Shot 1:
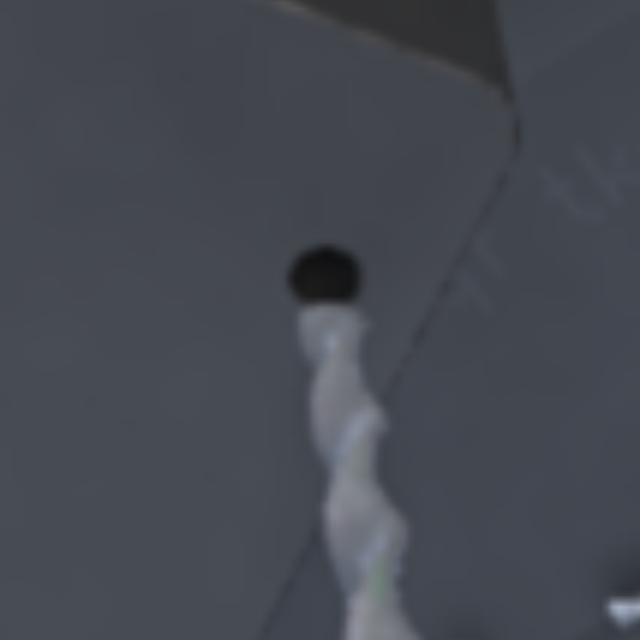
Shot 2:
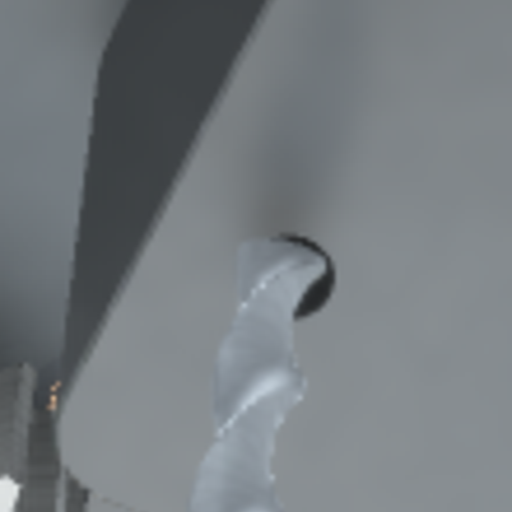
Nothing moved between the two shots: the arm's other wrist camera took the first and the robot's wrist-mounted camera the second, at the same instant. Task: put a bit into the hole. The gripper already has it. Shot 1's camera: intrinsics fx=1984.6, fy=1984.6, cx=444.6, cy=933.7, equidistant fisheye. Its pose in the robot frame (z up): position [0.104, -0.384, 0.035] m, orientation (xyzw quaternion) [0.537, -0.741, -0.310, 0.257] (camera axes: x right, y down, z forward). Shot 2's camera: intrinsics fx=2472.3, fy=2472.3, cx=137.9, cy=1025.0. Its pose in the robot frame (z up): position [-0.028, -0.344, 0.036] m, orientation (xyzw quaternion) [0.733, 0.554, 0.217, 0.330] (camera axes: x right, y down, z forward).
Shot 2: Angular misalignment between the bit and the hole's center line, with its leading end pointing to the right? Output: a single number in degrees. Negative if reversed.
4.4
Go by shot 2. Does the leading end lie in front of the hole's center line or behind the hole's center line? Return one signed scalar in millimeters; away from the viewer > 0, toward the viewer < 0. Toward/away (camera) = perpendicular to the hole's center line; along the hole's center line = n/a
-2.2
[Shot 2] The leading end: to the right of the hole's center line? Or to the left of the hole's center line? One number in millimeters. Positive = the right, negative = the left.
-0.4
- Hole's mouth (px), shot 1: [325, 278]
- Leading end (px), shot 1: [333, 318]
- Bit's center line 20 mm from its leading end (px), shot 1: [359, 481]
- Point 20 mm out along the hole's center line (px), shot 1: [325, 432]
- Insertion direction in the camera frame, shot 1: [-0.05, -0.74, 0.68]
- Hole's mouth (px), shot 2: [288, 278]
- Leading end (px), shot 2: [281, 259]
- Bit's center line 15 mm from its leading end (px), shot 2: [256, 407]
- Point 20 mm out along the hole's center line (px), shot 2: [285, 485]
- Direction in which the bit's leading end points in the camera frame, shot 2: [0.12, -0.71, 0.69]
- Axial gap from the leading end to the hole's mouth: 1.9 mm
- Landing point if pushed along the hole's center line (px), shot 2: [281, 241]
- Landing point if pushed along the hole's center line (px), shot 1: [333, 305]
